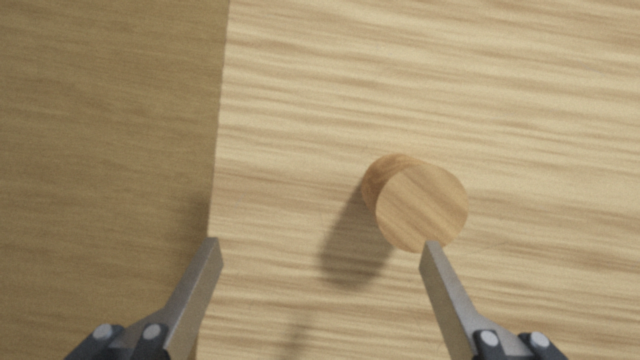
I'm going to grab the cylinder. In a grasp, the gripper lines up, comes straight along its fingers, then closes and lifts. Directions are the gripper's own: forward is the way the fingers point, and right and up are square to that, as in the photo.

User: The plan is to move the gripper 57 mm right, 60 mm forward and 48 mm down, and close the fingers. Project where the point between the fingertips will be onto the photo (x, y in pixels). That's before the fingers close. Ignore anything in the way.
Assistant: (401, 244)

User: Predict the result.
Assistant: A finger catches its edge, and pushes it aside.

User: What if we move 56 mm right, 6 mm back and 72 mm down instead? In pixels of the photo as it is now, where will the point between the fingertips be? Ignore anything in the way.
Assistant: (419, 357)

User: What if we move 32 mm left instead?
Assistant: (250, 252)
